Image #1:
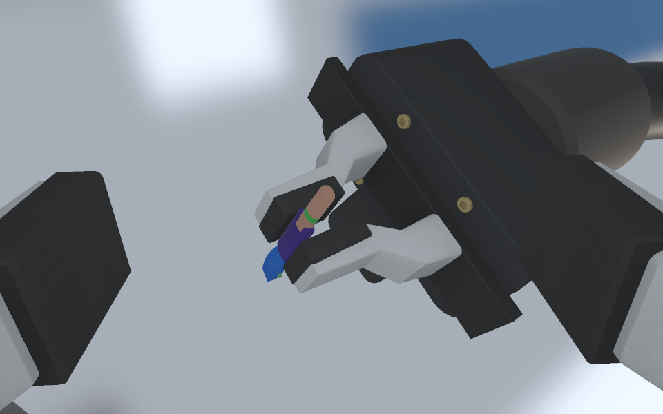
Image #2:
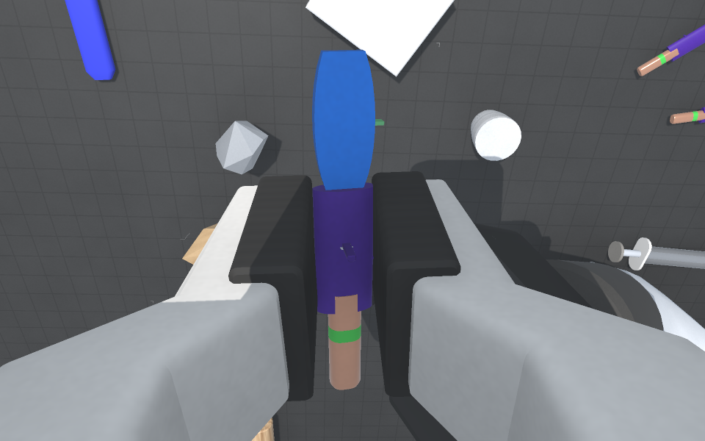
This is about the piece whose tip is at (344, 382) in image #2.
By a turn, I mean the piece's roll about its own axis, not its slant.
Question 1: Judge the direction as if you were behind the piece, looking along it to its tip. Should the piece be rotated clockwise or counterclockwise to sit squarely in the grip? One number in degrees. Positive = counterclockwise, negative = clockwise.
-10
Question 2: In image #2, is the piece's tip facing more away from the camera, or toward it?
Away
